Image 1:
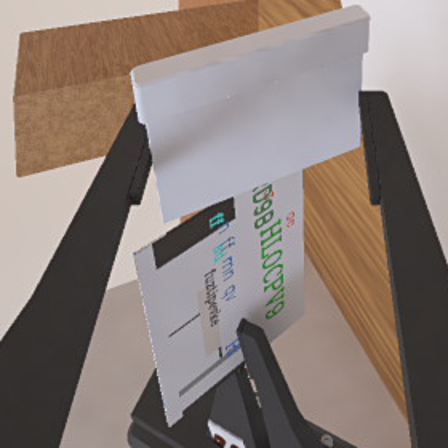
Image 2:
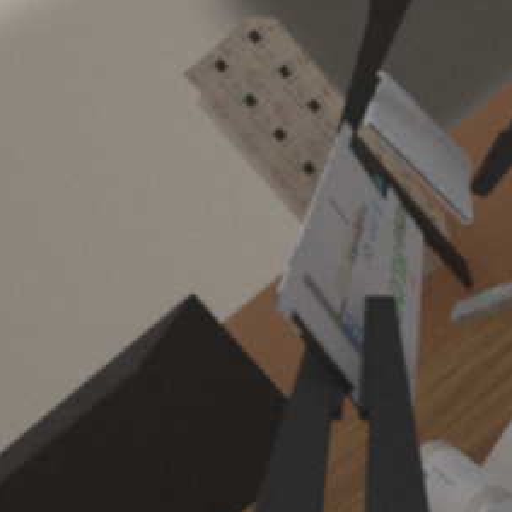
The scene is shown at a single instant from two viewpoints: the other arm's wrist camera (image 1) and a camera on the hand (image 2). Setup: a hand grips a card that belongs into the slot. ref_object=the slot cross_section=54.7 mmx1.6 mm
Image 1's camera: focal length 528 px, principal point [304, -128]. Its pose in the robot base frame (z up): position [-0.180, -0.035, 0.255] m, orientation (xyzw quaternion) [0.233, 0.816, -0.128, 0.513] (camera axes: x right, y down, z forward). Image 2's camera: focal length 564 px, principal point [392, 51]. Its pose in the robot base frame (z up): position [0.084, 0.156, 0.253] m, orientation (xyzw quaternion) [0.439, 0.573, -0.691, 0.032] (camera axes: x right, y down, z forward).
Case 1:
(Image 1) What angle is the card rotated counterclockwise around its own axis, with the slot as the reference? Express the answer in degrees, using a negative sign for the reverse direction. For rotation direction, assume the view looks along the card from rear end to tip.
-12

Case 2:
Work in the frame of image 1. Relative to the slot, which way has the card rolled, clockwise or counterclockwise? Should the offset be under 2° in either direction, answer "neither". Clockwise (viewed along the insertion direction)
Clockwise

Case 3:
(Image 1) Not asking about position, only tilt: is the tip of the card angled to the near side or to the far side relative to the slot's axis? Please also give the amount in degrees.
Near side, 1°

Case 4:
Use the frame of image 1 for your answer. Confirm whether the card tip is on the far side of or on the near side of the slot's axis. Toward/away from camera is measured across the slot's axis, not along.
Far side

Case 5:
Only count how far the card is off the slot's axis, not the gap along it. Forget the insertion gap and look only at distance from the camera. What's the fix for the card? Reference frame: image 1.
Move it toward the camera.

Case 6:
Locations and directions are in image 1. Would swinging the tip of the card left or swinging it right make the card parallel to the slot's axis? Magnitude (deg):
0°

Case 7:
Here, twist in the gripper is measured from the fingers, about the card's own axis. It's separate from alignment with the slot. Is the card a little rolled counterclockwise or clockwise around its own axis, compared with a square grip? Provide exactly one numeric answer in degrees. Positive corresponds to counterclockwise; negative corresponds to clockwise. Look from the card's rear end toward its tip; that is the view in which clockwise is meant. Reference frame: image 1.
+30

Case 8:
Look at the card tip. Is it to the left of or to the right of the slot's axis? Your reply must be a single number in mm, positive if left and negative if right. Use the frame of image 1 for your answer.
+11.9

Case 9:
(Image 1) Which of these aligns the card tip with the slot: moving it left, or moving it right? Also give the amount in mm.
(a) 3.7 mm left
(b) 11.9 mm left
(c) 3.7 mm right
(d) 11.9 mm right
d

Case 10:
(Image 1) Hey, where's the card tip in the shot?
[225, 196]

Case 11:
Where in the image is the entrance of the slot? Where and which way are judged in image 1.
[266, 177]

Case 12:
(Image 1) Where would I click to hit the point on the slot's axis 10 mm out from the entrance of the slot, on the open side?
[267, 202]

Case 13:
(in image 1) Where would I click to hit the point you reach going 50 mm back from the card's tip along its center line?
[235, 302]

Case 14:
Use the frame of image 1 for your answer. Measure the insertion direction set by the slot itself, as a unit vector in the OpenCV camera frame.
[-0.01, -0.93, -0.37]

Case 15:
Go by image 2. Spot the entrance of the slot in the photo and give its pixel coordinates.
[419, 173]

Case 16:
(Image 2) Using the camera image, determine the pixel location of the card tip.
[384, 180]

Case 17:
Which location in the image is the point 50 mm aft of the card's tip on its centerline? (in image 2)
[366, 276]

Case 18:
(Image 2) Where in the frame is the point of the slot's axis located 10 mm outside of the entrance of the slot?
[418, 187]

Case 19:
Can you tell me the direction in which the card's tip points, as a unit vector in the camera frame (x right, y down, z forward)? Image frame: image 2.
[0.08, -0.32, 0.94]

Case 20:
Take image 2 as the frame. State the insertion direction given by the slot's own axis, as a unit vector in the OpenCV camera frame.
[0.08, -0.31, 0.95]

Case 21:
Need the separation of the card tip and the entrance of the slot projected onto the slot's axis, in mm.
10.4 mm

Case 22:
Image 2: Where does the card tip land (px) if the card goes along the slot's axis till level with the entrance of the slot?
[386, 165]

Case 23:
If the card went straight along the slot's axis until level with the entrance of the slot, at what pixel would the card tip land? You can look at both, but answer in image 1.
[222, 170]
